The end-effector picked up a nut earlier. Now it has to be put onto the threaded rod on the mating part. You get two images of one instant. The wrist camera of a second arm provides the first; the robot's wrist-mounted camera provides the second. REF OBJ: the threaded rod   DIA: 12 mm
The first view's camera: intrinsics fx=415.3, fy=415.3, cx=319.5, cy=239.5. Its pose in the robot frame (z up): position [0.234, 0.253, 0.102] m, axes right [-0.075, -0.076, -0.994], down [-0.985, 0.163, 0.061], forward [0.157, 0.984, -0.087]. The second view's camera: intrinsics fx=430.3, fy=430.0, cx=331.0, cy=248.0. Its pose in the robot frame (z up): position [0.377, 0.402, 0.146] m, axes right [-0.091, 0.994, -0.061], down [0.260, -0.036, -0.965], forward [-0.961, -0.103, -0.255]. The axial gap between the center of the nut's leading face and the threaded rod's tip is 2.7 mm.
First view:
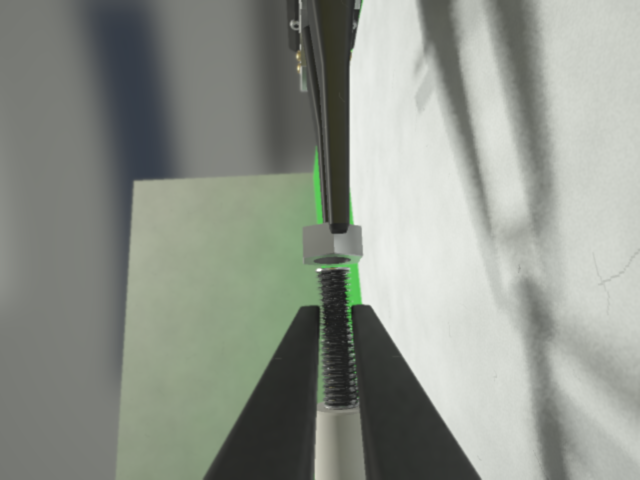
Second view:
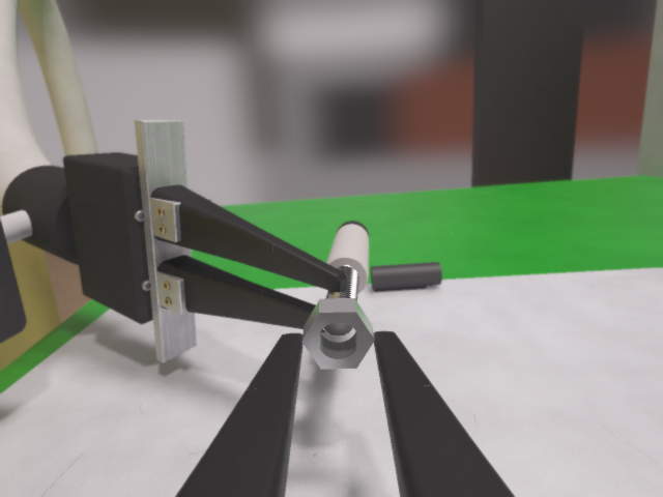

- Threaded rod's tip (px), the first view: [332, 268]
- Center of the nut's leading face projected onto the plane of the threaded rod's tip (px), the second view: [338, 321]
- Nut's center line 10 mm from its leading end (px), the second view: [338, 340]
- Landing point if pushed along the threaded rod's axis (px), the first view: [332, 268]
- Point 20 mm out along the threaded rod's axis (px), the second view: [332, 351]
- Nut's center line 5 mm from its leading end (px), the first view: [331, 245]
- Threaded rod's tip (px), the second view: [337, 321]
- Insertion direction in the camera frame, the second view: [0.09, -0.27, 0.96]

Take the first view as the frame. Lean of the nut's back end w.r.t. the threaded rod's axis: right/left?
Right
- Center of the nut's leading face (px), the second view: [337, 325]

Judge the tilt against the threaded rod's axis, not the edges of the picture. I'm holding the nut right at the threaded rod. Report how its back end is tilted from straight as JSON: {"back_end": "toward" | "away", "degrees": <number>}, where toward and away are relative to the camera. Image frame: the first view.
{"back_end": "away", "degrees": 5}

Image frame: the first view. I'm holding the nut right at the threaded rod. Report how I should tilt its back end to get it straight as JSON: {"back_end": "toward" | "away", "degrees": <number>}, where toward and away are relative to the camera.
{"back_end": "toward", "degrees": 5}
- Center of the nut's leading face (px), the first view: [332, 260]
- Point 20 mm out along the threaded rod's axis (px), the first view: [328, 209]
